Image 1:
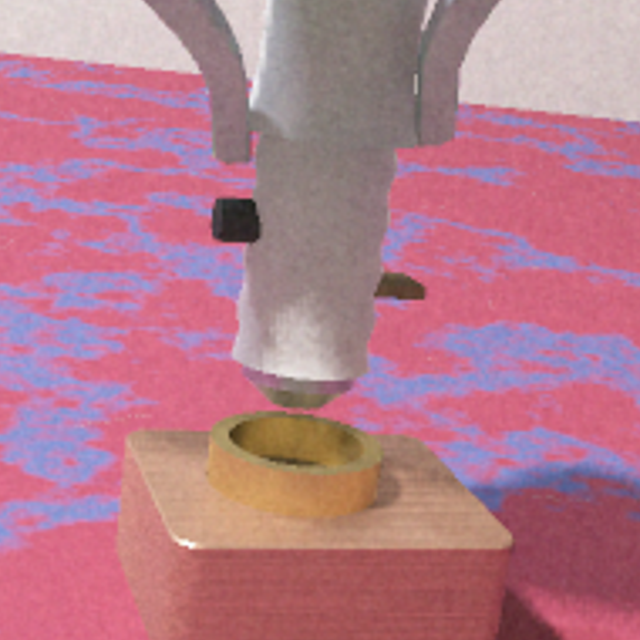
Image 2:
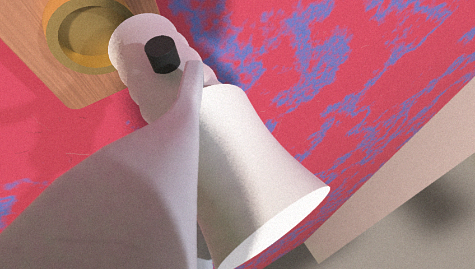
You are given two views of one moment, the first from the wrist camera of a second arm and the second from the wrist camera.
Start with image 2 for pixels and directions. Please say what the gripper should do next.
Tilt the held piece's tail end 3° left, pivoting on its tip. Move the held piece 14.1 mm left and 3.3 mm toward the camera. Then guide it straight in.
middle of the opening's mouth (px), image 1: (297, 441)
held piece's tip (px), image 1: (295, 401)
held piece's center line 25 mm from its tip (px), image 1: (310, 280)
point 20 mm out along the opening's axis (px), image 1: (309, 342)
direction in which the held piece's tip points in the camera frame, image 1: [-0.10, 0.95, 0.28]
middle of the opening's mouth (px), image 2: (97, 39)
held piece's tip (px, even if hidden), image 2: (137, 36)
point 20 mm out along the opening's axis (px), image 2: (112, 70)
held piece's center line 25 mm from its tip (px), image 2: (163, 73)
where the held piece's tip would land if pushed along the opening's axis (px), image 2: (135, 32)
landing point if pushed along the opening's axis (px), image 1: (293, 416)
